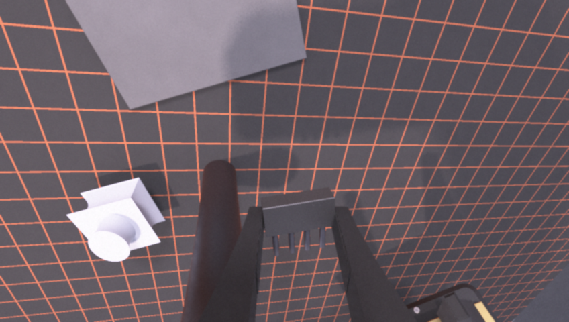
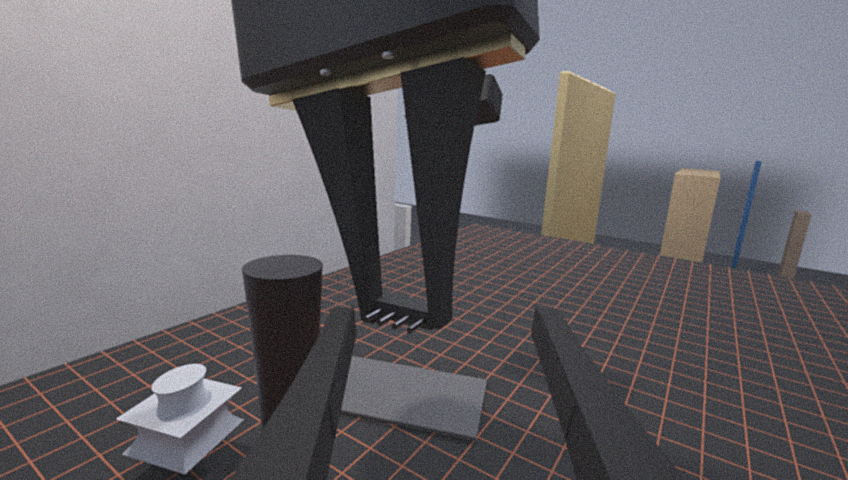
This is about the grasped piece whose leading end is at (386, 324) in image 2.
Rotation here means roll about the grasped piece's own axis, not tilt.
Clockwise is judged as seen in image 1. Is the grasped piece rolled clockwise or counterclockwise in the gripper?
counterclockwise
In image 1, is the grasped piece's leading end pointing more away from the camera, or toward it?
away
